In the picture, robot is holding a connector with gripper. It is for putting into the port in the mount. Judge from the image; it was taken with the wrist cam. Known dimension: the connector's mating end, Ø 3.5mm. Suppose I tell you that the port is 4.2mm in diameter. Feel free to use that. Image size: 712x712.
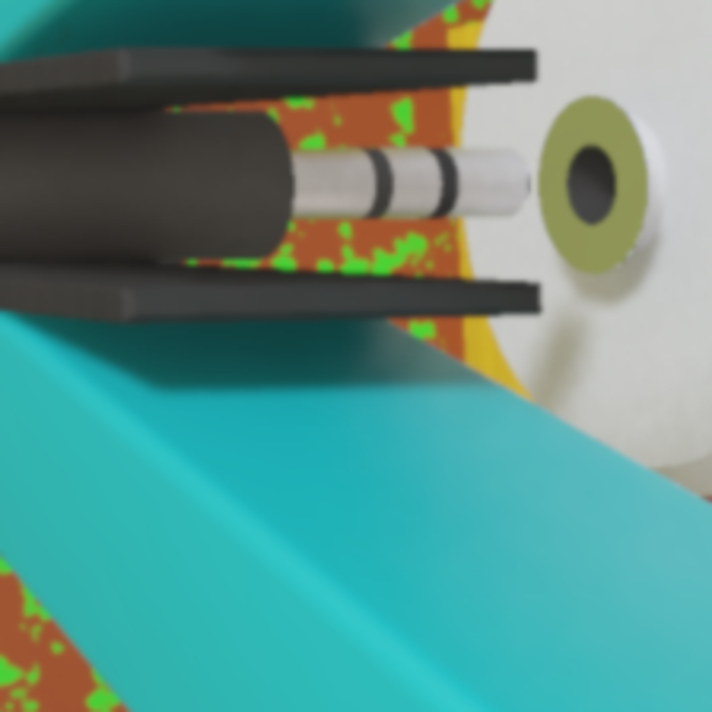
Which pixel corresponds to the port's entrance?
(592, 184)

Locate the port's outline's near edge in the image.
(617, 184)

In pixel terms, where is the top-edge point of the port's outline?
(591, 143)

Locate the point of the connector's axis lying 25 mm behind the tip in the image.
(44, 186)

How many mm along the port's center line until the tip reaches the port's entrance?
5 mm

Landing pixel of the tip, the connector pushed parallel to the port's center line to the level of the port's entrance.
(615, 181)

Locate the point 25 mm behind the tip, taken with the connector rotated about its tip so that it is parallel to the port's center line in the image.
(42, 184)

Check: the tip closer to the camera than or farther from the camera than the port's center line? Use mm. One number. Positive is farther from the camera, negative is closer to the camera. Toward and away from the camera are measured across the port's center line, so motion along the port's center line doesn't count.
-2

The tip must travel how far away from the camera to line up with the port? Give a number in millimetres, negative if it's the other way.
+2
